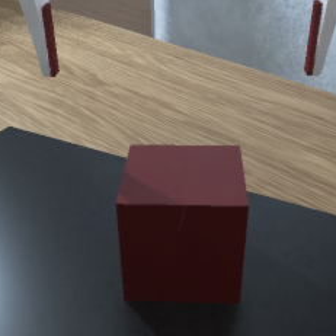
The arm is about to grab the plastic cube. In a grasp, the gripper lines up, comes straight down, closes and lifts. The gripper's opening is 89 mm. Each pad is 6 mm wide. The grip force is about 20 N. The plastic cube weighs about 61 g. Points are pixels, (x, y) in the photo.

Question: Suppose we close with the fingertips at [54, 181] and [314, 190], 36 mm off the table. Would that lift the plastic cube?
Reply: Yes.
